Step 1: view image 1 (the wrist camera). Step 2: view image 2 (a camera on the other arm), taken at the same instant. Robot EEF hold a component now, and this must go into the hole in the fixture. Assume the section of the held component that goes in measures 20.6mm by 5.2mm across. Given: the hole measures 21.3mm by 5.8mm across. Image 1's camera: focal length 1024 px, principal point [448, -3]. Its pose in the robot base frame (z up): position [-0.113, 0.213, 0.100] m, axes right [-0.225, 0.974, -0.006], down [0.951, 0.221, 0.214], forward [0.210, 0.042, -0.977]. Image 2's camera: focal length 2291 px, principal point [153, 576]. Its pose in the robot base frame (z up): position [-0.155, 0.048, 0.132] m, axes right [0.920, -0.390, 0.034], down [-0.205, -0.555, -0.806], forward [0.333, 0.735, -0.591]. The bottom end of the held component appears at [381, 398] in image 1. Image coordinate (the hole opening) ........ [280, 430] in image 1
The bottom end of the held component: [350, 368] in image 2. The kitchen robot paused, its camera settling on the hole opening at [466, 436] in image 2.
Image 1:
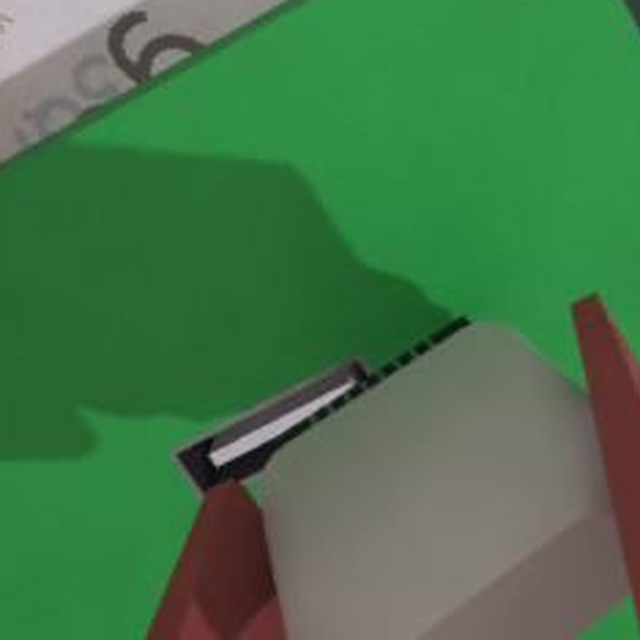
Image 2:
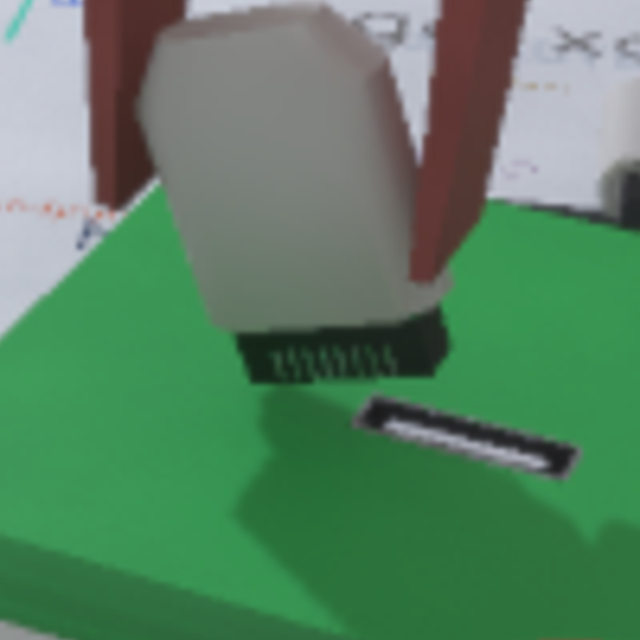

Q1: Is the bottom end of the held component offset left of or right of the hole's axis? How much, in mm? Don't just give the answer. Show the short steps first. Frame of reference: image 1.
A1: Tip at [381, 398], hole at [280, 430]
Gap along the axis ≈ 4.8 mm
Pushed straight in, it lands at [385, 369]
Its miss has a component of 90.8 px right
Scale that way ≈ 10.15 px/mm
Offset = 90.8 / 10.15 = 8.9 mm
Final answer: 8.9 mm right

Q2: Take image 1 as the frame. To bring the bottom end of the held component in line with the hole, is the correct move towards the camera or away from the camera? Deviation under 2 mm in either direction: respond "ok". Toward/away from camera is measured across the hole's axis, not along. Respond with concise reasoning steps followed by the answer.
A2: Image 1: tip at [381, 398], hole at [280, 430]
Image 2: tip at [350, 368], hole at [466, 436]
Let g be the gap along the axis, d the offset away from image 1's camera, and s the offset to the right in image 1
s ≈ 8.9 mm
In image 1 it looks -4.7 mm out along the axis: 0.59 g + 0.8 d - 0.05 s = -4.7
In image 2 it looks 5.3 mm out along the axis: 0.85 g + 0.31 d + 0.43 s = 5.3
Solving: g = 5.0 mm, d = -9.0 mm
Final answer: away

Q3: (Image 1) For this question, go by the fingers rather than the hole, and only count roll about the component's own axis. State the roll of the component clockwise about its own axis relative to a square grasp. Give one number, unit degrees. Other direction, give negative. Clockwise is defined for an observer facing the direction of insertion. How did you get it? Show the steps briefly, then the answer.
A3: Across its tip, its midline runs from [284, 462] to [474, 337]
Square in the fingers, that would run from [286, 466] to [472, 333]
So it's rolled about 3° clockwise
Final answer: 3

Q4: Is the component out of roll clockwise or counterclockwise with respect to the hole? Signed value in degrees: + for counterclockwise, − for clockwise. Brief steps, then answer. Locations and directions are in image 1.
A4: Across its tip, its midline runs from [284, 462] to [474, 337]
Matched to the hole, that would run from [287, 467] to [471, 332]
So it's rolled about 3° clockwise
Final answer: -3

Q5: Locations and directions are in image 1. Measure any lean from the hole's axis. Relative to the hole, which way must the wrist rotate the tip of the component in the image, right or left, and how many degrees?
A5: Right, 13 degrees

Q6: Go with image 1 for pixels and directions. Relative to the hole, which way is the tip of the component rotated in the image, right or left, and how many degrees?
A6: Left, 13 degrees

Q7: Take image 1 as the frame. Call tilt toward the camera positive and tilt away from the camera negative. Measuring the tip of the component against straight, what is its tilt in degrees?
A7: -16°

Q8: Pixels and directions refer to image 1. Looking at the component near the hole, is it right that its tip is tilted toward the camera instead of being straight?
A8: No
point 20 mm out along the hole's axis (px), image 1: [239, 586]
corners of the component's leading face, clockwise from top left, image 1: [270, 438], [462, 314], [486, 359], [297, 486]
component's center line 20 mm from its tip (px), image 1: [438, 493]
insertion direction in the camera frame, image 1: [0.01, -0.21, 0.98]
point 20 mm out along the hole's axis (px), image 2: [490, 258]
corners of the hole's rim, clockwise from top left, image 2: [375, 397], [577, 449], [561, 478], [355, 424]
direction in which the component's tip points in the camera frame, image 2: [0.32, 0.82, 0.48]
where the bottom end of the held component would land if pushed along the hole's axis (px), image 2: [346, 409]

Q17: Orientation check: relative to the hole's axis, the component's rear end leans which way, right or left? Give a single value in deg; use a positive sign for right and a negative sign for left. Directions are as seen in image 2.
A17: -21

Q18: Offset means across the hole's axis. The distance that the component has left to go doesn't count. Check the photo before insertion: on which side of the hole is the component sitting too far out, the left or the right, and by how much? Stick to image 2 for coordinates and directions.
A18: The left, 12.2 mm

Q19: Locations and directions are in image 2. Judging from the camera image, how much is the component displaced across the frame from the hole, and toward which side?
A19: 12.2 mm toward the left
